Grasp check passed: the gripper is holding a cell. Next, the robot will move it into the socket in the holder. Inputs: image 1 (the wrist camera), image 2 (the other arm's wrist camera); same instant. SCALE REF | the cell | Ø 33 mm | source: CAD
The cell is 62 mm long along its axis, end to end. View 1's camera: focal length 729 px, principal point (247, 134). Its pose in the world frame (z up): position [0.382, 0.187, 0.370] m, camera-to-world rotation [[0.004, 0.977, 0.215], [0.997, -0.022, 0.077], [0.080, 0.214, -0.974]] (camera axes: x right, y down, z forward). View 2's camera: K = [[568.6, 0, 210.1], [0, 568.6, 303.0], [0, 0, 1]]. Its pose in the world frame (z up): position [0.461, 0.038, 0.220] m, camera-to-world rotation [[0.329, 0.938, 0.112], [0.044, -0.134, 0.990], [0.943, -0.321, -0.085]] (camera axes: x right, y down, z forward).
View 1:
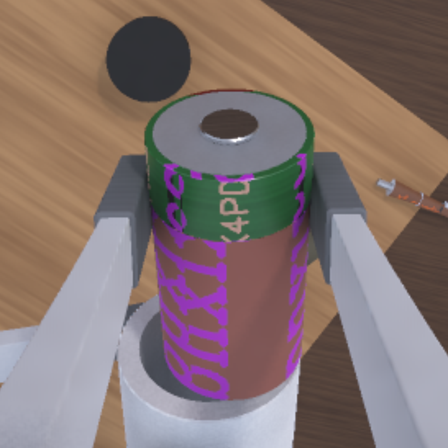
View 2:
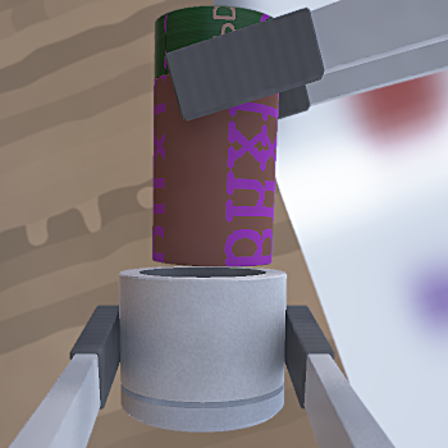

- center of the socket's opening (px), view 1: (209, 343)
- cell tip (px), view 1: (232, 342)
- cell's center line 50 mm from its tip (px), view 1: (230, 175)
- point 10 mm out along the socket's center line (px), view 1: (209, 313)
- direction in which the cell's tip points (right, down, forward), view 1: [0.00, 0.84, 0.55]
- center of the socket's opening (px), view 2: (202, 271)
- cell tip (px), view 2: (212, 261)
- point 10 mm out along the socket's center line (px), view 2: (202, 234)
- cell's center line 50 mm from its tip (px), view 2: (216, 71)
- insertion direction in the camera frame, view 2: [0.00, 0.99, 0.13]
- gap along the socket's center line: 2 mm
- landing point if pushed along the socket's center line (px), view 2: (211, 270)
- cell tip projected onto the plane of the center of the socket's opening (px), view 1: (232, 349)

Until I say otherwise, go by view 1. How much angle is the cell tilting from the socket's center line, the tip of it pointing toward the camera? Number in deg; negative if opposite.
-1

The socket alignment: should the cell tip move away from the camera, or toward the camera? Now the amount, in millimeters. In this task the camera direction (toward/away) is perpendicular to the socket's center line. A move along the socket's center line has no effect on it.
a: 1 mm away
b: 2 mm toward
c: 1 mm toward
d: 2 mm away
d

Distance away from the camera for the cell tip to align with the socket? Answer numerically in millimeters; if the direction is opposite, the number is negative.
2

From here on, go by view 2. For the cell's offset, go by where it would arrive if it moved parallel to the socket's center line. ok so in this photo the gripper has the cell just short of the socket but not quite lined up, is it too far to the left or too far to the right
too far to the right

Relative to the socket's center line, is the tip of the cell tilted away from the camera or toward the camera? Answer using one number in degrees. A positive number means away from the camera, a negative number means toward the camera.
1
